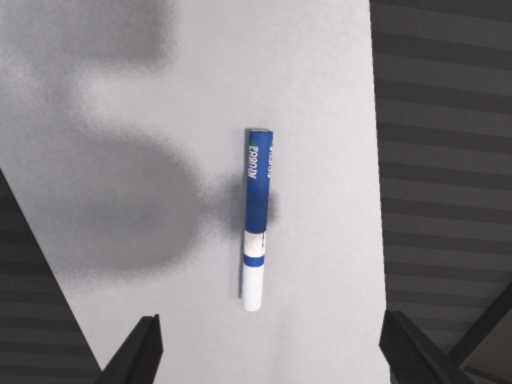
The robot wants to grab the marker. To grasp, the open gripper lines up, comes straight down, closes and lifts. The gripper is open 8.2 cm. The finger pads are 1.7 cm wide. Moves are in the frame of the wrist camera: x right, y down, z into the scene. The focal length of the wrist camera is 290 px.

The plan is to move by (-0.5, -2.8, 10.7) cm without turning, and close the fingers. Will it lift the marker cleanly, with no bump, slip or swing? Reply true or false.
true

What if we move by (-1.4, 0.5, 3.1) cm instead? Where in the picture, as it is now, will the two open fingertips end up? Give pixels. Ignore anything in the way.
(153, 311) and (324, 307)

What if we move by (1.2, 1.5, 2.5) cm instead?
(207, 338) and (384, 333)
